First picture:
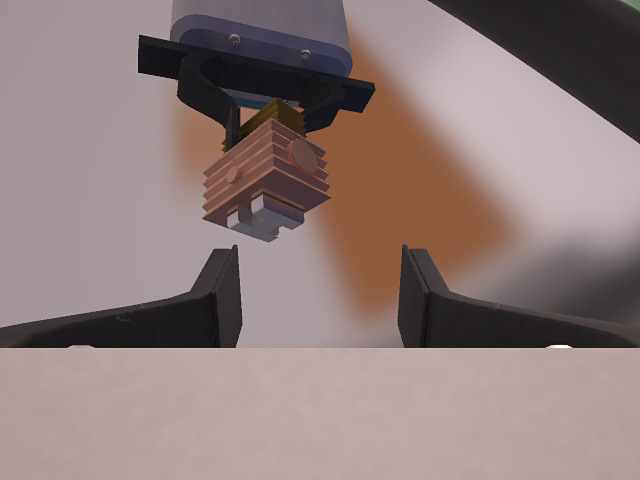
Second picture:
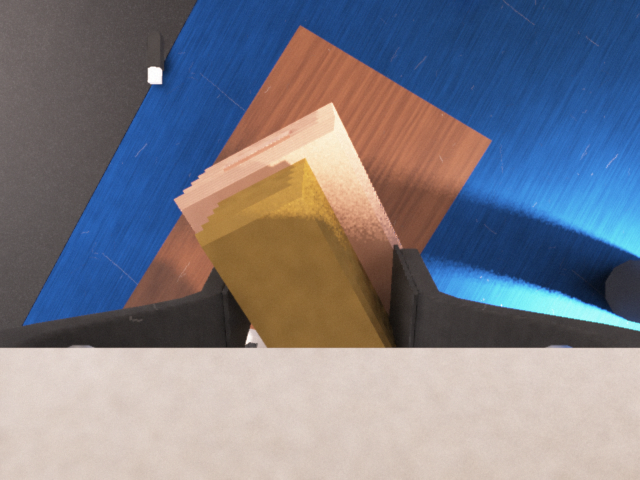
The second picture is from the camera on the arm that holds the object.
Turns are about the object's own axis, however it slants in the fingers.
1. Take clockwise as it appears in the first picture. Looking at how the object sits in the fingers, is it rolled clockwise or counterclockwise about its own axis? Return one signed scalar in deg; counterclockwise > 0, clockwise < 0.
-27
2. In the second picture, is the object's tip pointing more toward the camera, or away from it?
away
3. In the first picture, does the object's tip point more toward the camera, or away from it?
toward
